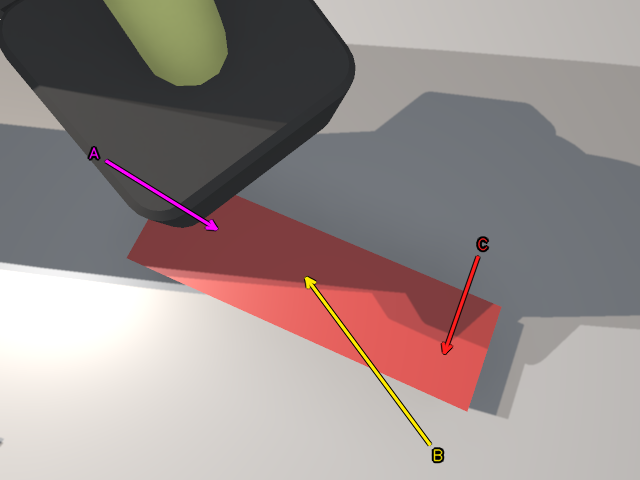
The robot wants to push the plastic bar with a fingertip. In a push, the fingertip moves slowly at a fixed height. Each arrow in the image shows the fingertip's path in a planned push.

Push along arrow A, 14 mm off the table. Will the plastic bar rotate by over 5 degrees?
No
